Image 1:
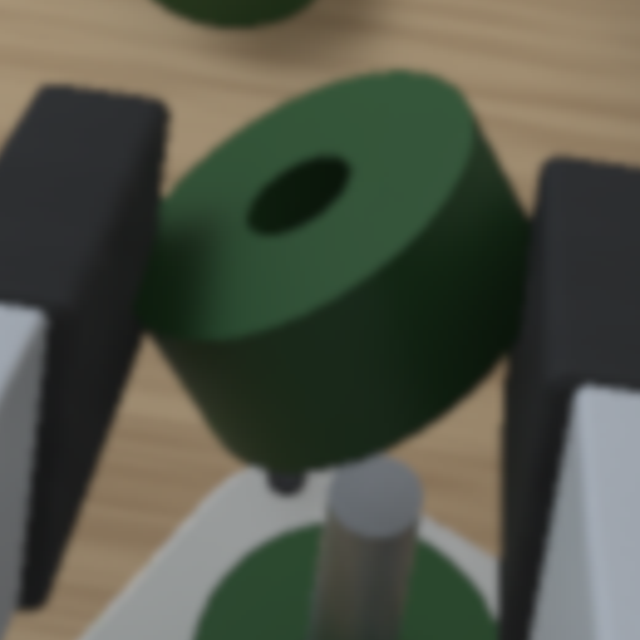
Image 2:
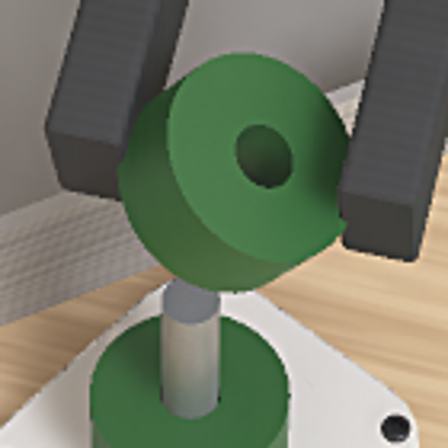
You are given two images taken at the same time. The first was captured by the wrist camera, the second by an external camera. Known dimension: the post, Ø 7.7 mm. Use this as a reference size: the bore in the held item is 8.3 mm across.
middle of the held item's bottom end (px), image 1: (376, 325)
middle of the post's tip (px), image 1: (376, 494)
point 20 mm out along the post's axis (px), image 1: (404, 319)
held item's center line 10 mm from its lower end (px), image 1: (315, 223)
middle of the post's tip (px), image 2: (190, 300)
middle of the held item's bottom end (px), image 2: (211, 190)
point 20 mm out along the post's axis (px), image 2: (191, 207)
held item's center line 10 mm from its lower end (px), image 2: (252, 163)
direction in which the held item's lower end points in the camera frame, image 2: [-0.53, 0.35, 0.78]
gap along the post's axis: 21.4 mm
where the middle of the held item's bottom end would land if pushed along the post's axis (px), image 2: (209, 290)
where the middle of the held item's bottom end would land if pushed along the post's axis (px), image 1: (347, 514)

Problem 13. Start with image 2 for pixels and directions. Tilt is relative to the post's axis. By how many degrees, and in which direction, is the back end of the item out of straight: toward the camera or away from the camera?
15°, toward the camera

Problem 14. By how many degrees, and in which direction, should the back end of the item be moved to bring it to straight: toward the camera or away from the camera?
15°, away from the camera

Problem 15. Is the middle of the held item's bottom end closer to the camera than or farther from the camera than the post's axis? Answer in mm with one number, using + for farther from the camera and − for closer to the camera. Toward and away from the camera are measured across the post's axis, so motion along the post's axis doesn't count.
+1.6

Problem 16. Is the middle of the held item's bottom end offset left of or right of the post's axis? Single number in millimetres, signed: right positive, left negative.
+2.5

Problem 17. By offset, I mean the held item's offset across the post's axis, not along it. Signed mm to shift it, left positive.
2.5 mm

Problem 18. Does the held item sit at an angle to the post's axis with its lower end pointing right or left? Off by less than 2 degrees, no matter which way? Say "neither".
left

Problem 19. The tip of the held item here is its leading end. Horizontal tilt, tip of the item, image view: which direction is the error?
Left

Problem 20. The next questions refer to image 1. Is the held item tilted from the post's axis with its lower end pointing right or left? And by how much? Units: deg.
right, 33 degrees

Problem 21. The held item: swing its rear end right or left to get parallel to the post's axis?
right

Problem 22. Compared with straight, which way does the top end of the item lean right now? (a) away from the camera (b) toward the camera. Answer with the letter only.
a

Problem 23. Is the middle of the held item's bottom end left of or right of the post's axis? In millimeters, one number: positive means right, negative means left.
-2.0

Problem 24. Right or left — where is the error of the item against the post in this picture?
Left
